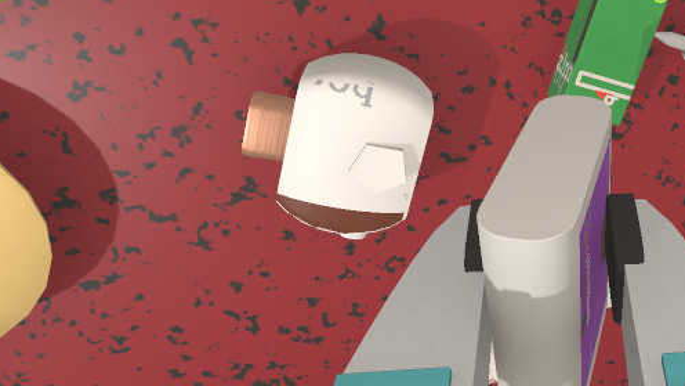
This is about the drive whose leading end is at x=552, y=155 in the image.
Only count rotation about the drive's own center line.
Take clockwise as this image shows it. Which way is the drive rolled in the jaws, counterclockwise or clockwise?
Clockwise

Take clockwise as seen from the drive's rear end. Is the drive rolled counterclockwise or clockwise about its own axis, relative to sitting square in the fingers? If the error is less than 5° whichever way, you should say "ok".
Counterclockwise
